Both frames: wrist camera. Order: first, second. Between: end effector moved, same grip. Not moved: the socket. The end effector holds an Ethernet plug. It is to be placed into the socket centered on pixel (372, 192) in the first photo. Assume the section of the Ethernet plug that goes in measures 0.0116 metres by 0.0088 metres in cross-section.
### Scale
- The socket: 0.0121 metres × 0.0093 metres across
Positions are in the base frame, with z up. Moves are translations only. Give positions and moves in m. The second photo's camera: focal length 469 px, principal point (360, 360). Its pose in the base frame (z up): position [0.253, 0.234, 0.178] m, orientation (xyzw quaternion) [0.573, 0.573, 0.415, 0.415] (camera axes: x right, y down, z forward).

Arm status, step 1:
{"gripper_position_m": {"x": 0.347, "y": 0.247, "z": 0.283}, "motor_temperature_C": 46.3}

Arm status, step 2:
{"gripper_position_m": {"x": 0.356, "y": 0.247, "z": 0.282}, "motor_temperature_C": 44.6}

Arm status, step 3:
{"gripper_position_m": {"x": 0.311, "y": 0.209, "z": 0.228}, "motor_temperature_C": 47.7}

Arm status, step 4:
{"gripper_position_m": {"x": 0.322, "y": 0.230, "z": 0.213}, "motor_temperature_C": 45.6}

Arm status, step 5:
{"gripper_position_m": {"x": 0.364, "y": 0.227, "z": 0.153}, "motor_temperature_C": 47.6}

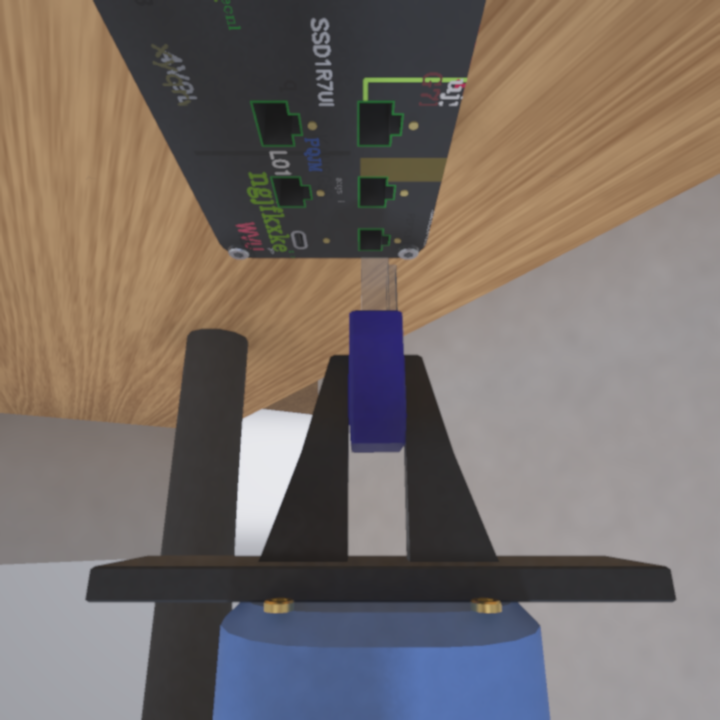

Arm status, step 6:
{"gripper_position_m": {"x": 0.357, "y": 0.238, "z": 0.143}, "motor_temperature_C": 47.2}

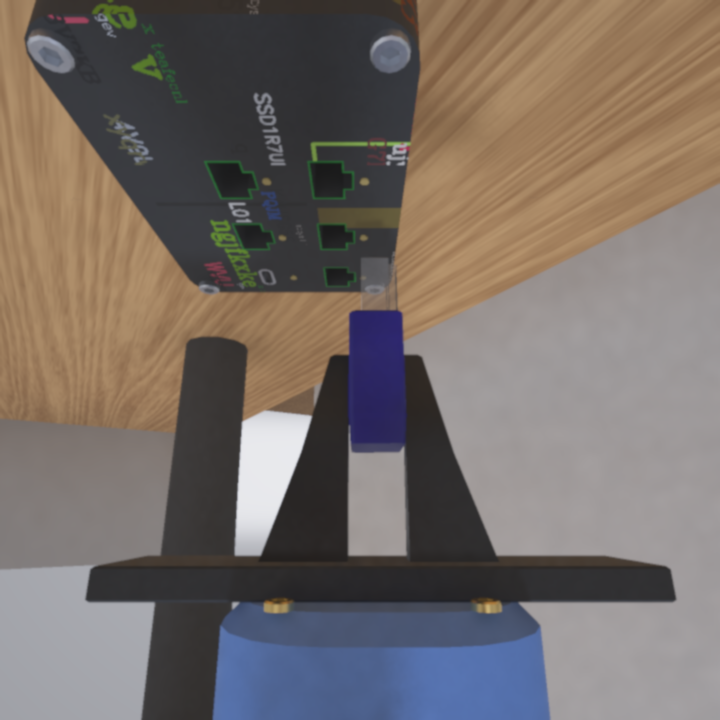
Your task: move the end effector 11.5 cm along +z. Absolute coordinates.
{"x": 0.357, "y": 0.238, "z": 0.258}
